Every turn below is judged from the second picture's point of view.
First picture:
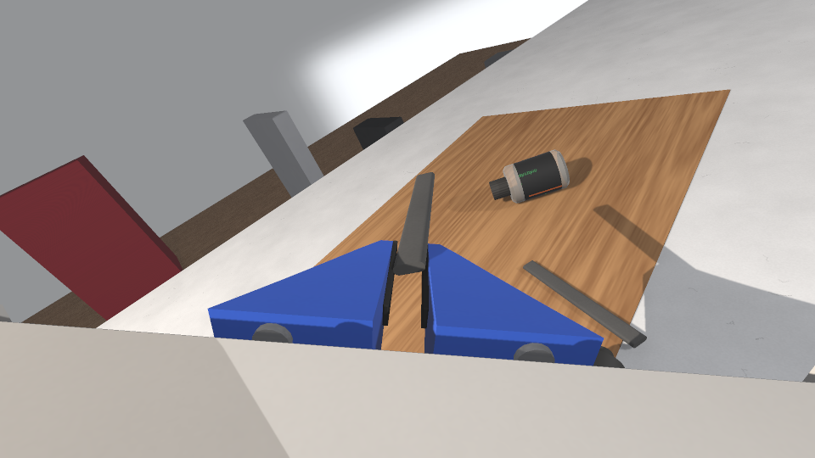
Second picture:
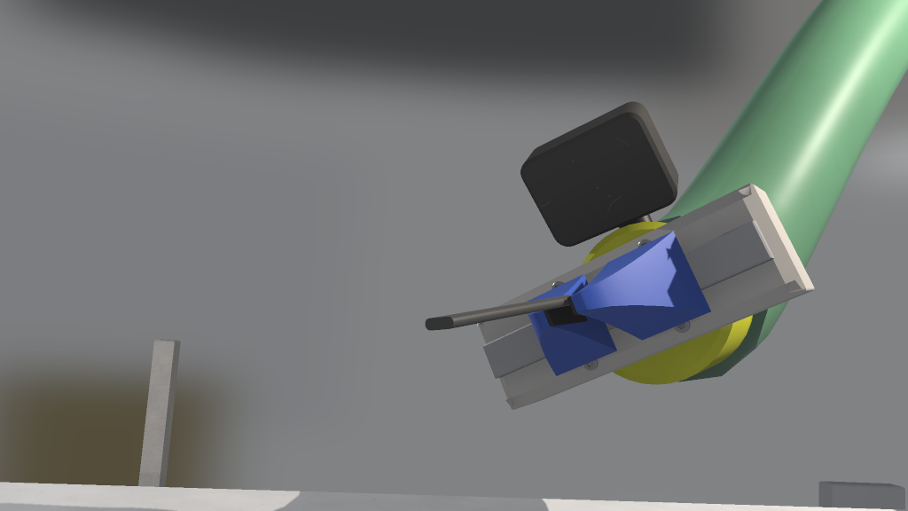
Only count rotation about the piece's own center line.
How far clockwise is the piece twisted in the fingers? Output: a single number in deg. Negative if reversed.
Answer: 18
